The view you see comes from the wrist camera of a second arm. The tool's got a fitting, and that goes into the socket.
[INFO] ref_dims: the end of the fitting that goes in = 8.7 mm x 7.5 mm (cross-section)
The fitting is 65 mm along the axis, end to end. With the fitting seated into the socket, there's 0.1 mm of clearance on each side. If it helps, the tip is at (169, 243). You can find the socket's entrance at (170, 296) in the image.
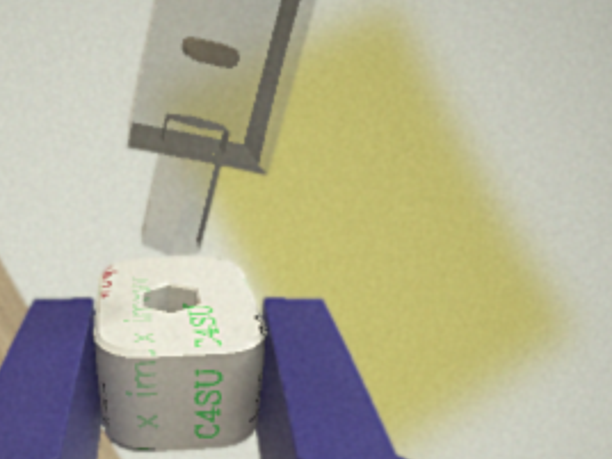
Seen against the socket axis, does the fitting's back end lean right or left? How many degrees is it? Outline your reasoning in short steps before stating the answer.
Tip at (169, 243)
20 mm back along its center line: (203, 94)
If it were straight, that would be at (167, 91)
The difference has a component of 36.6 px right
At about 8.42 px/mm, that's 36.6 / 8.42 = 4.3 mm
Its back end leans asin(4.3 / 20) = 12° that way, so its tip points left
So: Right, 12°
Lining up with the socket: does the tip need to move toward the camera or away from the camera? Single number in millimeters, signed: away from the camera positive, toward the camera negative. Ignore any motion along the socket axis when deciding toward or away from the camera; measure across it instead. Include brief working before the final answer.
Tip at (169, 243), socket at (170, 296)
Gap along the axis ≈ 9.5 mm
Pushed straight in, it lands at (170, 307)
Its miss has a component of 10.8 px toward the camera
Scale that way ≈ 3.33 px/mm
Offset = 10.8 / 3.33 = 3.2 mm
So: 3.2
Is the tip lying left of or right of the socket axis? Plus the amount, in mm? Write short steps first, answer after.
Tip at (169, 243), socket at (170, 296)
Gap along the axis ≈ 9.5 mm
Pushed straight in, it lands at (170, 307)
Its miss has a component of 0.0 px right
Scale that way ≈ 7.11 px/mm
Offset = 0.0 / 7.11 = 0.0 mm
So: 0.0 mm
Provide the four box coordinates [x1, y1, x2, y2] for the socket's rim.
[142, 283, 198, 311]
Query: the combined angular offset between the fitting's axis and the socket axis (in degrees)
13°
